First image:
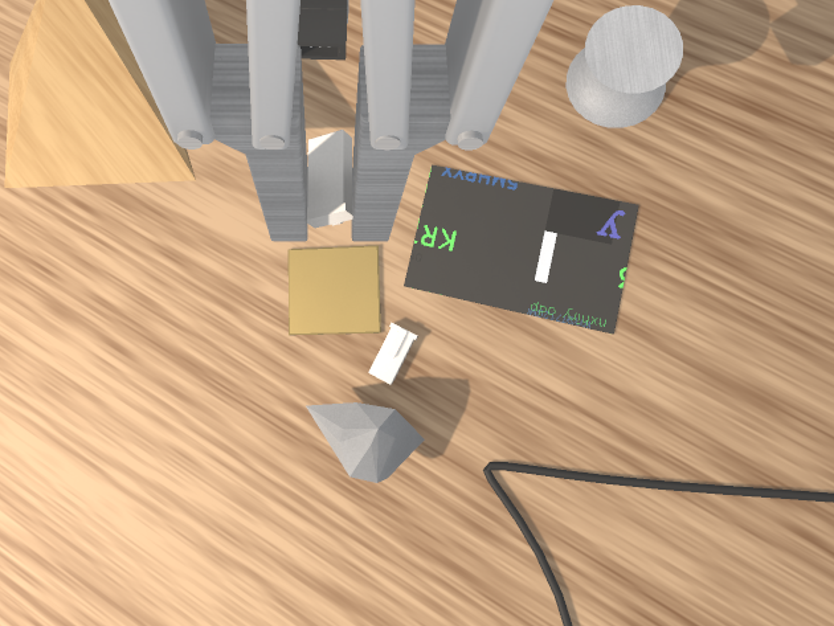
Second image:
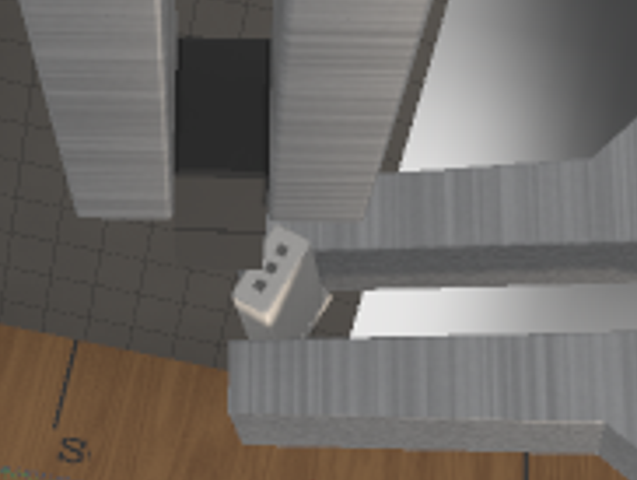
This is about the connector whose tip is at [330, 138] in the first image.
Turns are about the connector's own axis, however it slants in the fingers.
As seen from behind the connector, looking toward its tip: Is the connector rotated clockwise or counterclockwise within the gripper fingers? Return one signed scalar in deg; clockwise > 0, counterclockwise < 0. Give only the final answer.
-30.7

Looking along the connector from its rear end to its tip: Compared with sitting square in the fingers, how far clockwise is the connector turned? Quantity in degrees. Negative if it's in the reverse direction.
-30.7

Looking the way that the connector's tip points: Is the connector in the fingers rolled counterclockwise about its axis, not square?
Yes
